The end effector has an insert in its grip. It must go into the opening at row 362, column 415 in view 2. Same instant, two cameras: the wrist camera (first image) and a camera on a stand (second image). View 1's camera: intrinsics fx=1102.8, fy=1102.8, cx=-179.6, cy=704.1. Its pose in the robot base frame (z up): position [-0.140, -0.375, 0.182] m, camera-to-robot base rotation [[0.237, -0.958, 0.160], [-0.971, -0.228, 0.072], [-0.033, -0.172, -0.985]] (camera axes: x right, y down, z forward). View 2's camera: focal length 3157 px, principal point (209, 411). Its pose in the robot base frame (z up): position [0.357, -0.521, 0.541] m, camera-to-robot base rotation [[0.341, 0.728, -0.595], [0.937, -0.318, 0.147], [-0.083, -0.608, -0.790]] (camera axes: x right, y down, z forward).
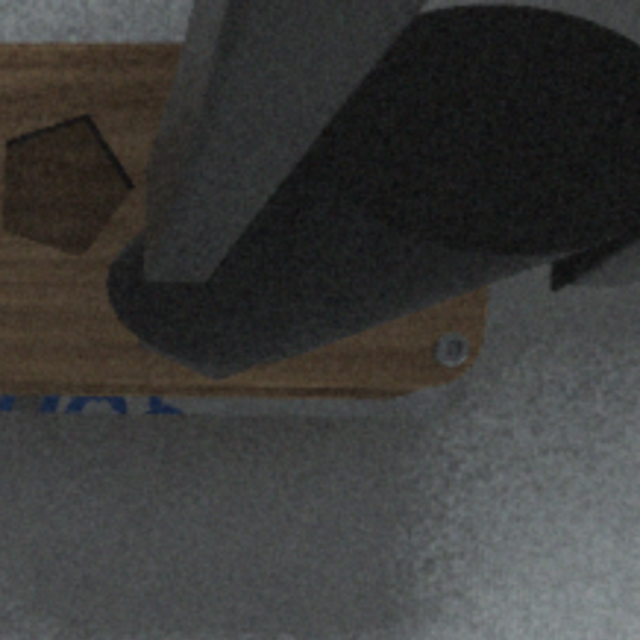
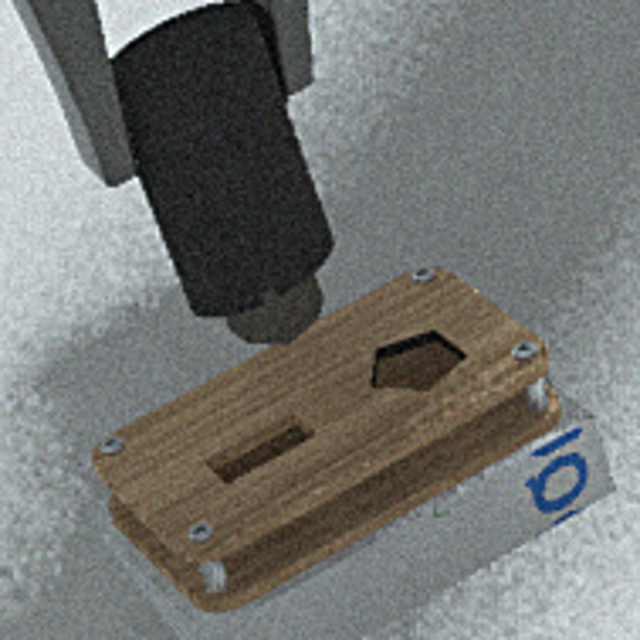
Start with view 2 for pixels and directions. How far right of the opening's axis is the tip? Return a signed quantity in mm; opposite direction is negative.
-24.9

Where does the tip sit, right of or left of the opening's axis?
Left

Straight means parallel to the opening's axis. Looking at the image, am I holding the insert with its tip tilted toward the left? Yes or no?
No

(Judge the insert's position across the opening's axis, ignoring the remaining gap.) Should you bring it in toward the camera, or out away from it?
In toward the camera

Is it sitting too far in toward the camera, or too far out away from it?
Too far out away from it

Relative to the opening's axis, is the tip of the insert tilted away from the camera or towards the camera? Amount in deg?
Away, 2 deg

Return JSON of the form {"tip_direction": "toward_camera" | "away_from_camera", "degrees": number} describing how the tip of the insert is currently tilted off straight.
{"tip_direction": "away_from_camera", "degrees": 2}

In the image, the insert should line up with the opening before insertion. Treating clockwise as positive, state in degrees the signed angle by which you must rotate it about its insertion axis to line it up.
-4°

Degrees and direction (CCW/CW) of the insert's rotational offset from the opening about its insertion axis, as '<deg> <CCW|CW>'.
4 CW
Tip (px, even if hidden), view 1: (192, 312)
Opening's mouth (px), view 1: (62, 186)
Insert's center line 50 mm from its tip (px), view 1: (369, 210)
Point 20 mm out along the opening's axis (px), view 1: (88, 138)
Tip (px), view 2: (281, 323)
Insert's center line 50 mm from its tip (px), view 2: (208, 132)
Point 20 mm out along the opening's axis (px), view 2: (395, 284)
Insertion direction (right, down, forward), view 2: [0.24, 0.78, 0.58]
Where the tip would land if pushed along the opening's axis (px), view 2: (292, 361)
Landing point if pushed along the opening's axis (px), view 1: (173, 325)
